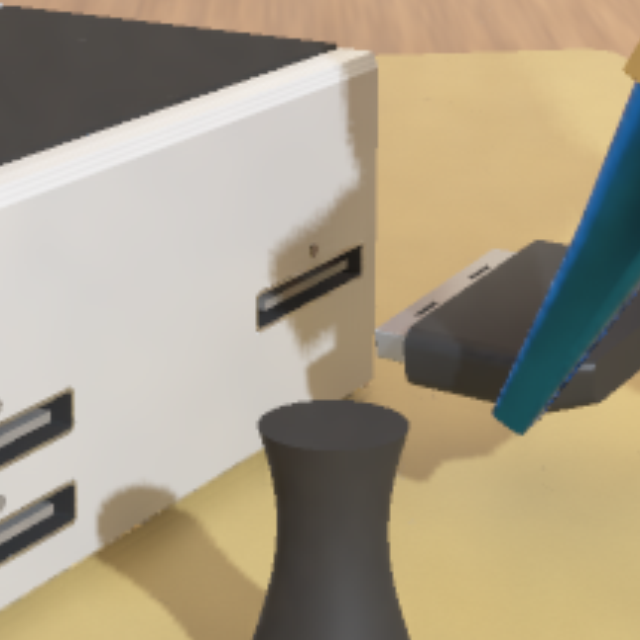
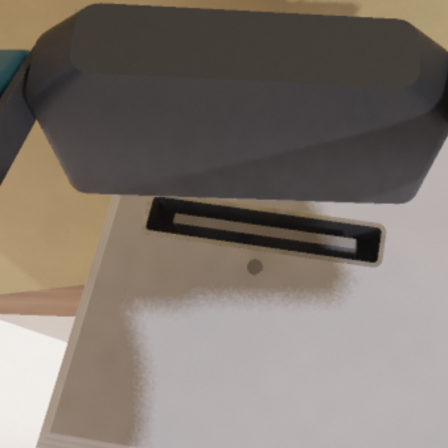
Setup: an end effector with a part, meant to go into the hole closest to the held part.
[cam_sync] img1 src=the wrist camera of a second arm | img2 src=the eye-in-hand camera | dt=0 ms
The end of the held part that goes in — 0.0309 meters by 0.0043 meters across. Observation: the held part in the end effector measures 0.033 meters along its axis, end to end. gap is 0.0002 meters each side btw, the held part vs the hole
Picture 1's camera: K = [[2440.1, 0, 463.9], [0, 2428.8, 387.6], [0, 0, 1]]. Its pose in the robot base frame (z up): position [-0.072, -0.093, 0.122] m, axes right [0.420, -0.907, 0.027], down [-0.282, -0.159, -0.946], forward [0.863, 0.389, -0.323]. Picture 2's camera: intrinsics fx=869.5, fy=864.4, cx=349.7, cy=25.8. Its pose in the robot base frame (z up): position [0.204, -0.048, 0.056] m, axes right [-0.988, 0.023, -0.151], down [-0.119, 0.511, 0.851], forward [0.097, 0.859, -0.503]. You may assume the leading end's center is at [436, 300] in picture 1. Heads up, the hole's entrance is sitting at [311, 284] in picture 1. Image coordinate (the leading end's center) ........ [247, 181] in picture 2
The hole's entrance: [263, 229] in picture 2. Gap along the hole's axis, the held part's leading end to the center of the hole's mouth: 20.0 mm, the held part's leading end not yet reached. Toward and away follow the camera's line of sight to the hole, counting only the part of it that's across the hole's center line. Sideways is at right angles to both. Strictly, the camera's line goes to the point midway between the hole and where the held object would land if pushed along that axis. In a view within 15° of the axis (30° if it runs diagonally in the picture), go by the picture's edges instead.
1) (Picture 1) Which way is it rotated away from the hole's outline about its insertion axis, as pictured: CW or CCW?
CCW
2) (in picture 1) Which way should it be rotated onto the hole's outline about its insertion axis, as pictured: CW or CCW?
CW
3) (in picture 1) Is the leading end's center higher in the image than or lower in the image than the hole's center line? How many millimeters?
higher, 0.6 mm
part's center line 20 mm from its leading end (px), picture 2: [248, 110]
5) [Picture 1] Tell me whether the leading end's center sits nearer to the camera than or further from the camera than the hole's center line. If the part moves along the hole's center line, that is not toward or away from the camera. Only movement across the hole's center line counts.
nearer
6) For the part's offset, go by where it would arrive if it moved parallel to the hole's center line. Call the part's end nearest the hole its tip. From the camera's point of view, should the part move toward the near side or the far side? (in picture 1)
Toward the far side.
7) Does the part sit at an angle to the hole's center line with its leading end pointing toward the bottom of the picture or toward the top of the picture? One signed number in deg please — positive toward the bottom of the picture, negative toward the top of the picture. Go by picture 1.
-2
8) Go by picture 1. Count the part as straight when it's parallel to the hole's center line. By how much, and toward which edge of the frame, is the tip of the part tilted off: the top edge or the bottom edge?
2° toward the top edge
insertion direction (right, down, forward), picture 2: [0.02, 0.51, 0.86]
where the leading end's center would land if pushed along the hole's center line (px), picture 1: [309, 280]
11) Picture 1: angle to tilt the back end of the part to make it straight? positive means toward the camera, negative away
-7°
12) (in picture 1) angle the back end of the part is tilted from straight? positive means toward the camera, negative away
+7°
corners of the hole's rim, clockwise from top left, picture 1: [257, 296], [362, 243], [361, 274], [257, 329]
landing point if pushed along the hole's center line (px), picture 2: [266, 235]
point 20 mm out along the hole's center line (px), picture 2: [243, 174]
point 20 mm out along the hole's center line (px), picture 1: [438, 305]
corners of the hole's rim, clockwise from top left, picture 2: [154, 195], [382, 228], [377, 263], [144, 229]
